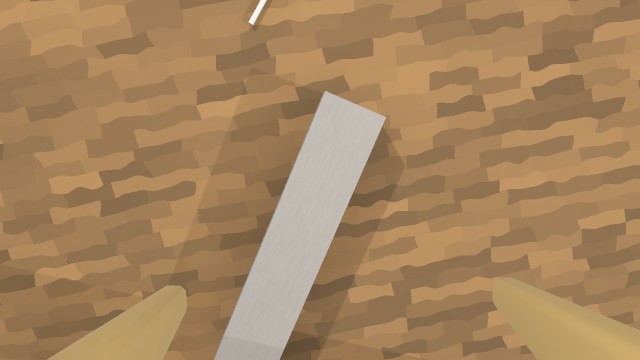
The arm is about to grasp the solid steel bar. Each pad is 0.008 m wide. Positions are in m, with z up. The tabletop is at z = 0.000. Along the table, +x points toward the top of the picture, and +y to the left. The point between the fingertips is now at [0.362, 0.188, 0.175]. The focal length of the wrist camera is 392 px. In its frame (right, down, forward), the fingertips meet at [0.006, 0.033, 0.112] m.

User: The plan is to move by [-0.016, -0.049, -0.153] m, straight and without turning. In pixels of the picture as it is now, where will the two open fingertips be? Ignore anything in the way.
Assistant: [327, 216] and [455, 214]

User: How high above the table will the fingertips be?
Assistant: 0.022 m

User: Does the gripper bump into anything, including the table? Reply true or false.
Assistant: true
